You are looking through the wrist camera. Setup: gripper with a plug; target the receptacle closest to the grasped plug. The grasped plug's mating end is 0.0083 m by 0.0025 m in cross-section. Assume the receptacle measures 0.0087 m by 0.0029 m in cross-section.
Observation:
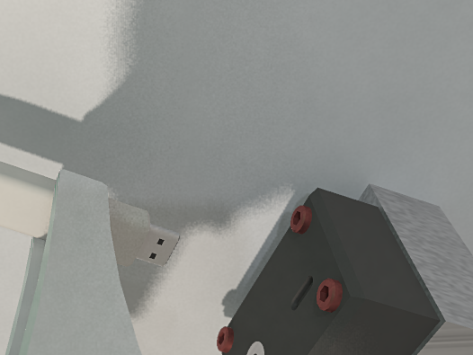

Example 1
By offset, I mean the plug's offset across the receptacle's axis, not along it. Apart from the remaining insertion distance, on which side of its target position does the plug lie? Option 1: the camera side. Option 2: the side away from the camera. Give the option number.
2
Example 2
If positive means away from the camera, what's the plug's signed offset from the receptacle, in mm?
+6.1 mm
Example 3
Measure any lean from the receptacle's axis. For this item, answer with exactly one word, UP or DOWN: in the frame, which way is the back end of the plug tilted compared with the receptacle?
UP
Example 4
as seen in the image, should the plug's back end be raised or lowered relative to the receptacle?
it should be lowered.
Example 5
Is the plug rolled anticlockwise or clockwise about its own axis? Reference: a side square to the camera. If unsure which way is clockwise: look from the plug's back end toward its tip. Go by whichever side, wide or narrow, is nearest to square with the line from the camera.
clockwise
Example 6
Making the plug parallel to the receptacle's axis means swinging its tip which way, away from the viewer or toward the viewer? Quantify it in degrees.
toward, 1.5°
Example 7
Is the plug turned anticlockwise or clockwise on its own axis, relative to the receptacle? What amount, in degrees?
anticlockwise, 3.6°
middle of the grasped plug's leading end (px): [171, 250]
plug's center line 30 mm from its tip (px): [28, 203]
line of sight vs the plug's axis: 71.9°
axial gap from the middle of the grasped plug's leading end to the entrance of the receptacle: 26.1 mm
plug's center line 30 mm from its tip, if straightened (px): [26, 207]
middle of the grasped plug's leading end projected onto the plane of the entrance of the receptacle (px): [289, 284]
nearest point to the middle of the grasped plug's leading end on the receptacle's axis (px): [179, 257]
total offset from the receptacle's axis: 6.2 mm
